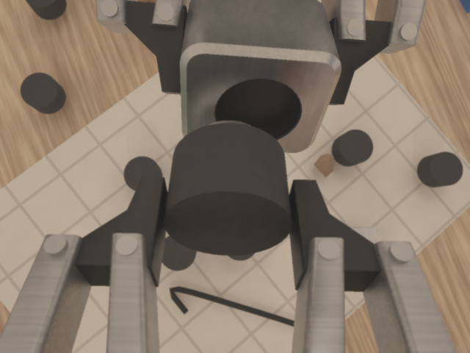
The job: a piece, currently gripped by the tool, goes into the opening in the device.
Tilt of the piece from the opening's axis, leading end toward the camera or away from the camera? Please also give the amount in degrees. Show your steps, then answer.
Leading end at [229, 146]
20 mm back along its center line: [228, 202]
If it were straight, that would be at [228, 202]
The difference has a component of 0.0 px away from the camera
At about 2.09 px/mm, that's 0.0 / 2.09 = 0.0 mm
Its back end leans asin(0.0 / 20) = 0° that way
So: 0°

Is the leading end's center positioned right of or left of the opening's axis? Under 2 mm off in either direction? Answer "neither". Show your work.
Leading end at [229, 146], opening at [257, 114]
Gap along the axis ≈ 4.2 mm
Pushed straight in, it lands at [229, 136]
Its miss has a component of 28.7 px left
Scale that way ≈ 3.39 px/mm
Offset = 28.7 / 3.39 = 8.5 mm
So: Left

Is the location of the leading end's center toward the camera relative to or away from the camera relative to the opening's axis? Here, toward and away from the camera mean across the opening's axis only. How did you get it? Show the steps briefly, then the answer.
Leading end at [229, 146], opening at [257, 114]
Gap along the axis ≈ 4.2 mm
Pushed straight in, it lands at [229, 136]
Its miss has a component of 21.0 px away from the camera
Scale that way ≈ 2.44 px/mm
Offset = 21.0 / 2.44 = 8.6 mm
So: Away

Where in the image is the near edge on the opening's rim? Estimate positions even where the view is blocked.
[258, 80]

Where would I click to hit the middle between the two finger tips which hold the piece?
[228, 192]

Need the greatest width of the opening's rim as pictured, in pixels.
84 px

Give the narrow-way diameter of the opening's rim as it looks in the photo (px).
62 px

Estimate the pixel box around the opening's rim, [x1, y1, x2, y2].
[216, 80, 300, 142]
